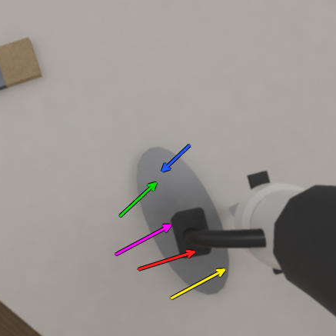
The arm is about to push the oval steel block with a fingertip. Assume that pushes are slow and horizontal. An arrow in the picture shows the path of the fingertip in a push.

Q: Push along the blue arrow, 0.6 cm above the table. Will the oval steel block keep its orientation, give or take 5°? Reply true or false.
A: false
